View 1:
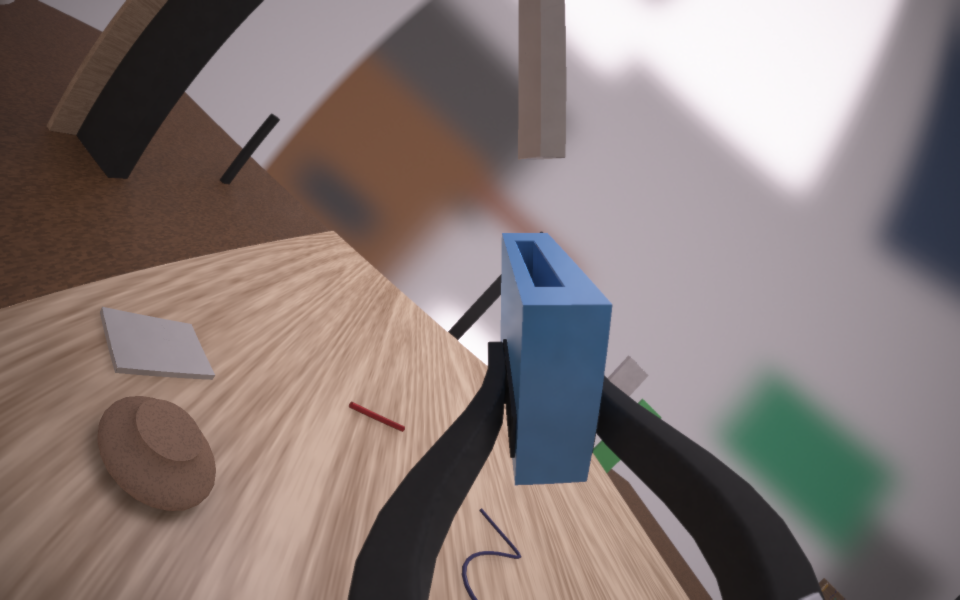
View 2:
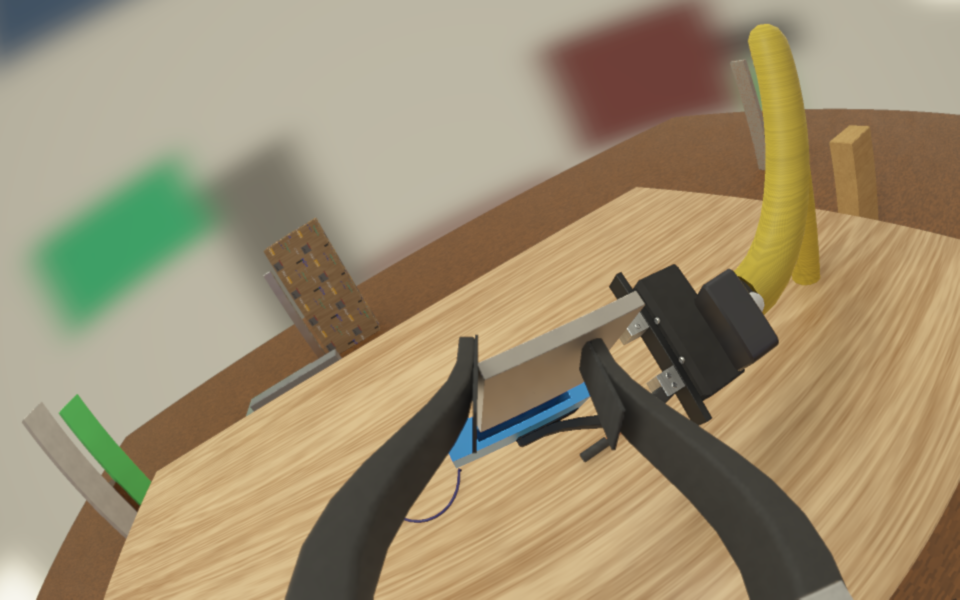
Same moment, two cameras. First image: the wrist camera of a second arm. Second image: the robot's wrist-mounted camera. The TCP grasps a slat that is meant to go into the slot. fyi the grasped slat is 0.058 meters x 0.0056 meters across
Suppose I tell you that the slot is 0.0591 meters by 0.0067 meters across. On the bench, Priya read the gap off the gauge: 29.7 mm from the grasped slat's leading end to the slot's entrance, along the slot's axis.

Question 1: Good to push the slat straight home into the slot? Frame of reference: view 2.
Yes. It's lined up and straight, so guide it straight in.
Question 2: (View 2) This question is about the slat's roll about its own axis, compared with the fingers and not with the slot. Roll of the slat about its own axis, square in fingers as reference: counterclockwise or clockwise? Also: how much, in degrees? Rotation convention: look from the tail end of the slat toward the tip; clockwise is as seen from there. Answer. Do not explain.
26 deg counterclockwise
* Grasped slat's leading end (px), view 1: (536, 158)
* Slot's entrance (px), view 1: (534, 258)
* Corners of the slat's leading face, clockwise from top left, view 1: (517, 159), (540, 157), (565, 158), (533, 159)
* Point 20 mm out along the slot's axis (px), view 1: (536, 191)
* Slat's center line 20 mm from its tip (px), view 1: (536, 91)
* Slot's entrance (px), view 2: (523, 414)
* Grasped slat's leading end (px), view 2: (530, 402)
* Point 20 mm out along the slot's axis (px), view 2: (527, 407)
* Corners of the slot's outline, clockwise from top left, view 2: (473, 431), (565, 387), (571, 397), (478, 442)
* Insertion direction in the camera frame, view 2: [-0.02, 0.47, 0.88]
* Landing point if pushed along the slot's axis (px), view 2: (524, 414)
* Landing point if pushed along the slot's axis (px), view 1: (534, 258)
